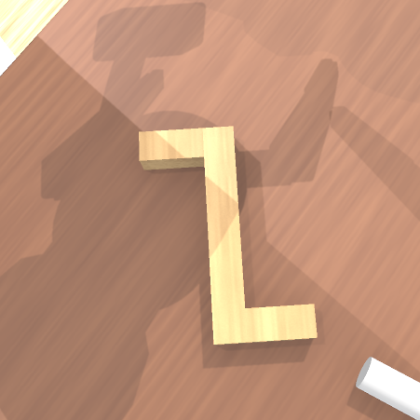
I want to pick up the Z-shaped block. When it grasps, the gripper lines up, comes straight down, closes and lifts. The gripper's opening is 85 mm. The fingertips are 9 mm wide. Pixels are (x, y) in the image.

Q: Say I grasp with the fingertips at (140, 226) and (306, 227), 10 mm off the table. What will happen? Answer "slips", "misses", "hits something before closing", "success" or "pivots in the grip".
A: success
